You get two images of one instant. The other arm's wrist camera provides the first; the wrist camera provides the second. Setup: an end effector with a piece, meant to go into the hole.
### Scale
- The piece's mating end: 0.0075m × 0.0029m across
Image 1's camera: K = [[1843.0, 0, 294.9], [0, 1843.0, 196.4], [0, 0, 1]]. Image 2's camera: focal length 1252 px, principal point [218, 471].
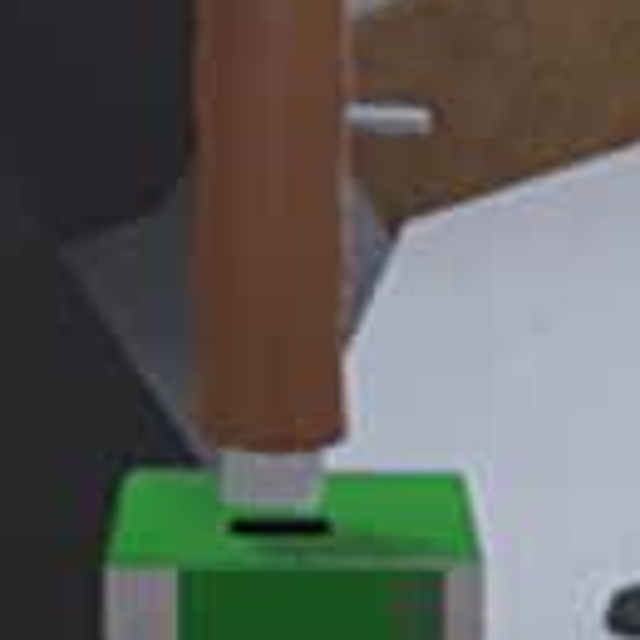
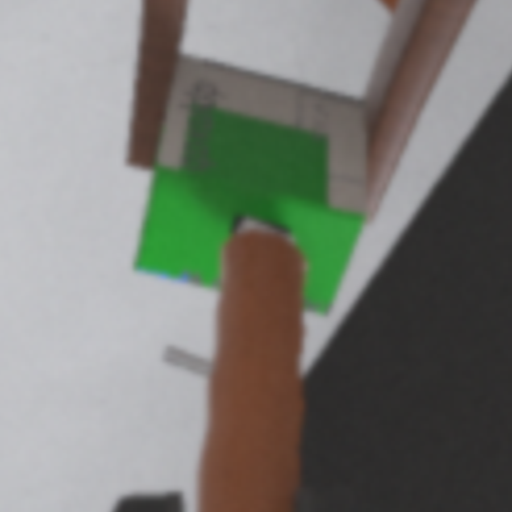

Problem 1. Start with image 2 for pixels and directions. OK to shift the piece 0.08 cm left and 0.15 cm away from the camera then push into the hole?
Not yet. Twist the piece 10.5° counterclockwise, as seen from its tail end. Then make that move, and slide it straight in.
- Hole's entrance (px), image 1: [280, 526]
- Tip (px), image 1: [274, 499]
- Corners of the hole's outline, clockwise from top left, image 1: [232, 518], [329, 518], [329, 535], [231, 535]
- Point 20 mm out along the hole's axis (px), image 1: [280, 285]
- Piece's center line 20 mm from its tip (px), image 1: [273, 253]
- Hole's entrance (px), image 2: [260, 231]
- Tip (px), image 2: [266, 235]
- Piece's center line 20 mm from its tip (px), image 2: [259, 329]
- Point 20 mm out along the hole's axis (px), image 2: [253, 323]
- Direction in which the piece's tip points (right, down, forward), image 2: [0.07, -0.71, 0.70]
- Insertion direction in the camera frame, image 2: [0.07, -0.71, 0.70]
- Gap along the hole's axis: 0.31 cm
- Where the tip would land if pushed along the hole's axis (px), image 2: [266, 222]
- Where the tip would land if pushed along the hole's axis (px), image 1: [274, 535]
